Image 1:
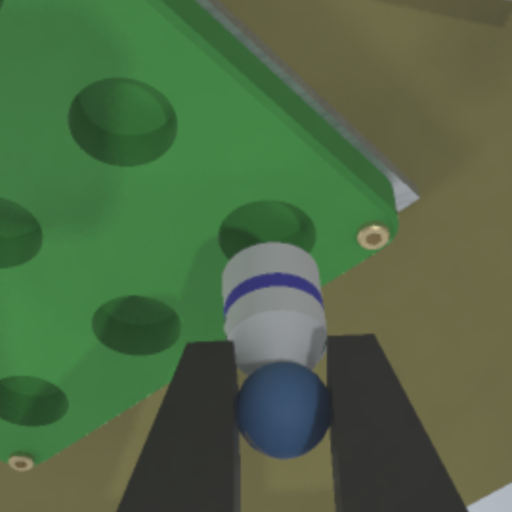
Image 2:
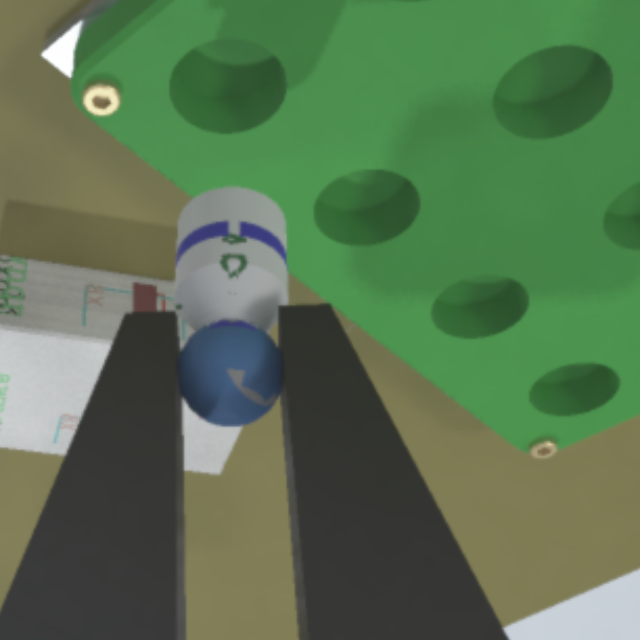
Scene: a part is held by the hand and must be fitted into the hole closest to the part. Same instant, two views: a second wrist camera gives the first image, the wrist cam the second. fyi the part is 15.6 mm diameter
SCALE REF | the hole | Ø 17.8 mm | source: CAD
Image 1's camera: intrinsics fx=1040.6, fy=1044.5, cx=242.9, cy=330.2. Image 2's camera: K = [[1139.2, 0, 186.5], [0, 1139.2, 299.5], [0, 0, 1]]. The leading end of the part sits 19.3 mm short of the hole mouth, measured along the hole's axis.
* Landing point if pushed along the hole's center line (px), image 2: [227, 137]
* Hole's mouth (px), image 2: [228, 87]
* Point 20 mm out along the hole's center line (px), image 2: [232, 177]
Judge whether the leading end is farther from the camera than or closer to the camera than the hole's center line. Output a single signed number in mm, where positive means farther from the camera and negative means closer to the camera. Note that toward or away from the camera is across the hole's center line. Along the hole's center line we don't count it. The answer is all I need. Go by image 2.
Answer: 10
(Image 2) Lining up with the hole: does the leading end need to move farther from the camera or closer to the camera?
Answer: Closer
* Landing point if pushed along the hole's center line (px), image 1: [267, 196]
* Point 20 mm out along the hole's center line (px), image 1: [270, 319]
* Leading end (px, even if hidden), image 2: [231, 224]
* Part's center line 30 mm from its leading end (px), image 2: [230, 389]
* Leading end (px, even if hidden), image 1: [270, 275]
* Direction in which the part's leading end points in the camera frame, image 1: [-0.05, -0.74, 0.67]
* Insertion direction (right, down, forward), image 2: [-0.01, -0.75, 0.66]
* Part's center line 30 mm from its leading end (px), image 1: [284, 425]
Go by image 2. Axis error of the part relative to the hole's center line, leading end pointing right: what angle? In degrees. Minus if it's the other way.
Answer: 2
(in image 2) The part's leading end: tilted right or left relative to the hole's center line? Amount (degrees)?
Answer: Right, 2°
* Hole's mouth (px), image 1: [267, 237]
